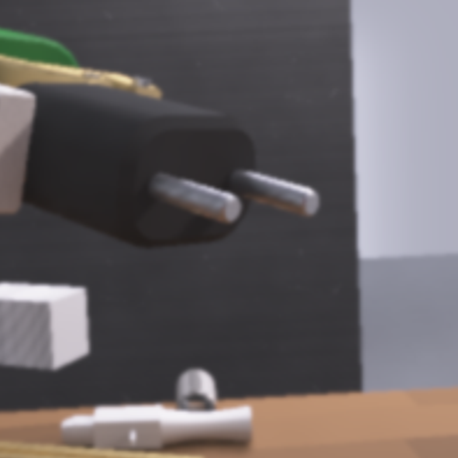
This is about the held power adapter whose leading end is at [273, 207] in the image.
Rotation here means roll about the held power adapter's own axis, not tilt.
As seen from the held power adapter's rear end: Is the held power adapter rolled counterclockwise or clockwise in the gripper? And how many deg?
Clockwise, 3 deg
